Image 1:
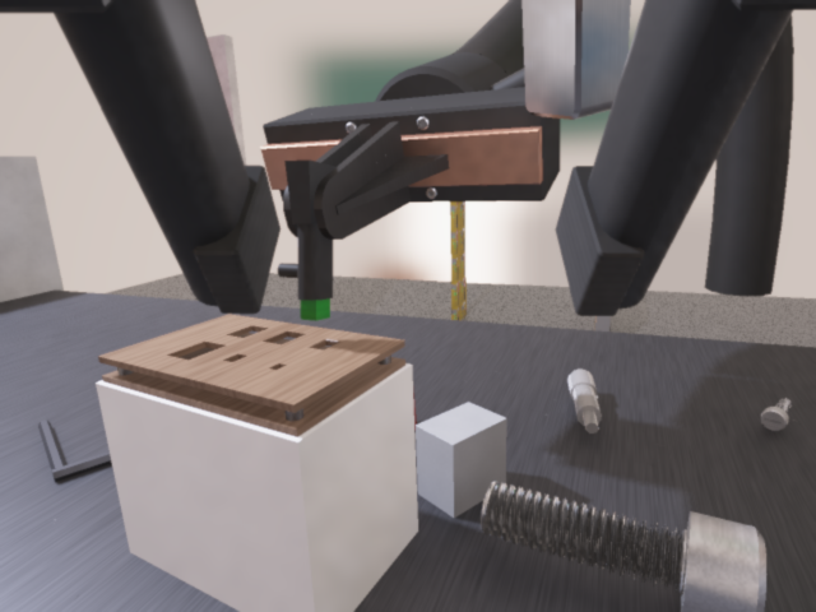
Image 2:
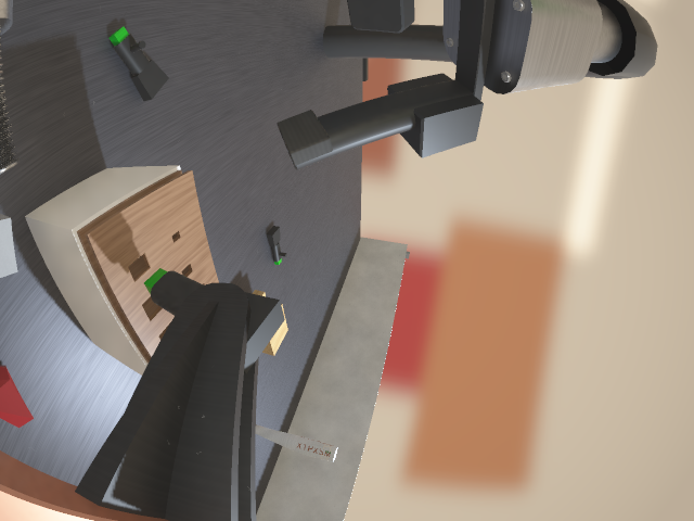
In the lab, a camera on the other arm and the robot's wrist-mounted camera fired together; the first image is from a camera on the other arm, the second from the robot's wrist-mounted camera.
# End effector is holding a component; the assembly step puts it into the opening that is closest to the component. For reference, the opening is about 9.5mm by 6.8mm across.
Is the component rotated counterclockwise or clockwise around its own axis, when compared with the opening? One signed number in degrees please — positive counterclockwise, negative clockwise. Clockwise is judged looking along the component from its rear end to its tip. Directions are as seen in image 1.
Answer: +6
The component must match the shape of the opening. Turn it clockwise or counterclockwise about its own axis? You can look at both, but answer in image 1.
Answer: clockwise
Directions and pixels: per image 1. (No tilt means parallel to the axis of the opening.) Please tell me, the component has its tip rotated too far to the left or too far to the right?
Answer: Too far to the left.
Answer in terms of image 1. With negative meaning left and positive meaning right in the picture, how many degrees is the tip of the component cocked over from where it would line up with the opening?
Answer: -5°
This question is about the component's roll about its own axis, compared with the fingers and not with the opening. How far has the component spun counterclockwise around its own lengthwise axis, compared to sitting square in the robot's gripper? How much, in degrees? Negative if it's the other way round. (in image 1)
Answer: 0
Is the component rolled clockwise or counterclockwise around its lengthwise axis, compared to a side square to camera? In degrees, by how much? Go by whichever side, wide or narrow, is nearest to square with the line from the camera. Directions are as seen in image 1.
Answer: clockwise, 34°
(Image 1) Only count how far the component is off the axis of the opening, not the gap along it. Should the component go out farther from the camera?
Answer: No
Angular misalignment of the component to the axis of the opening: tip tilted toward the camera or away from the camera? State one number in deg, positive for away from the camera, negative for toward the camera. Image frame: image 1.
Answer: -7
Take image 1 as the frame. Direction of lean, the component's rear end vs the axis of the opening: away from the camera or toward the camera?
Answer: away
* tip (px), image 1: (315, 318)
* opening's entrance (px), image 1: (324, 344)
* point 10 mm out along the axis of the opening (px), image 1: (322, 317)
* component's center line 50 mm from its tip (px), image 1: (315, 173)
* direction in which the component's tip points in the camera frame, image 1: [-0.02, 0.99, 0.12]
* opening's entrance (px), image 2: (139, 267)
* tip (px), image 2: (154, 281)
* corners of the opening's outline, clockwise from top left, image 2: (128, 267), (144, 253), (150, 267), (134, 281)
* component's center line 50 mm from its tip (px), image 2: (254, 333)
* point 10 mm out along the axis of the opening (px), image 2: (155, 272)
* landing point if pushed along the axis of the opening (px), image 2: (141, 276)
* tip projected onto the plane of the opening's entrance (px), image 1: (317, 342)
